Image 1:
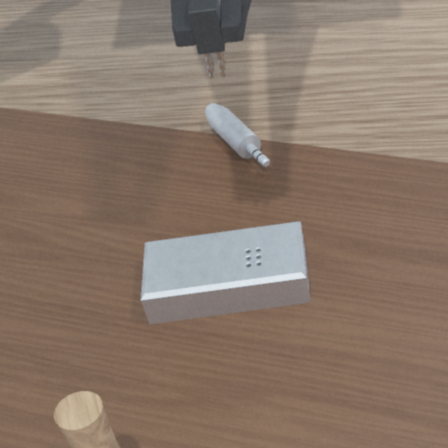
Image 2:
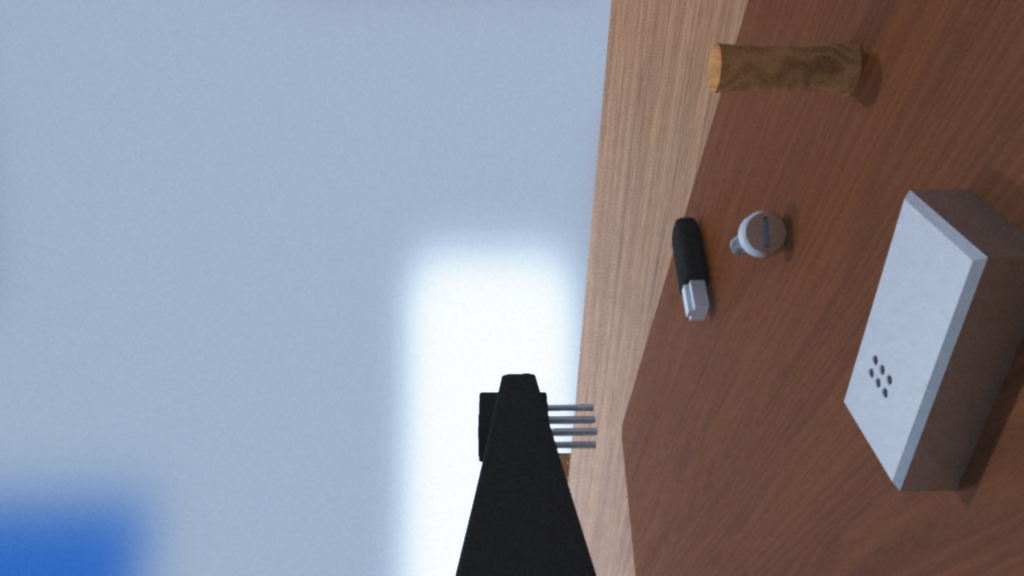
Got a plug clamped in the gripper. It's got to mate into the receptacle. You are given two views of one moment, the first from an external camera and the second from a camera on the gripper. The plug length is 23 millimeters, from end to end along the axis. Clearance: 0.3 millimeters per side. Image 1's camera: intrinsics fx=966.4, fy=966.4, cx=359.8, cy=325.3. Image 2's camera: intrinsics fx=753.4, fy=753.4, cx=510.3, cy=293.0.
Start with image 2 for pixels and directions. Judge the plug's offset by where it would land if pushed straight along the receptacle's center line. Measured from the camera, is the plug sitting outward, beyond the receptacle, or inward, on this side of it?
Inward
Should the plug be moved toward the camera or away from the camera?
away from the camera
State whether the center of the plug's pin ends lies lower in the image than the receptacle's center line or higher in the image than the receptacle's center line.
Lower
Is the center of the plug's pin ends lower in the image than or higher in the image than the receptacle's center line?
Lower
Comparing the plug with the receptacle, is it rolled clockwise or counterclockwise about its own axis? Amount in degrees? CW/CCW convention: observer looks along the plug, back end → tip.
Clockwise, 1°
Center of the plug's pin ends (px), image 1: (217, 70)
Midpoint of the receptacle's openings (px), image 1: (253, 257)
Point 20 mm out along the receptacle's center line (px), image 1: (243, 212)
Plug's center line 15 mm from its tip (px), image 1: (208, 25)
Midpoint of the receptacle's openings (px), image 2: (879, 376)
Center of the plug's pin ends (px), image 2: (594, 426)
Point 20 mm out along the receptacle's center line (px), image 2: (787, 376)
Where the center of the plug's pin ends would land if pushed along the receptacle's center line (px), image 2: (912, 424)
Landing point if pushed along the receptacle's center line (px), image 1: (252, 227)
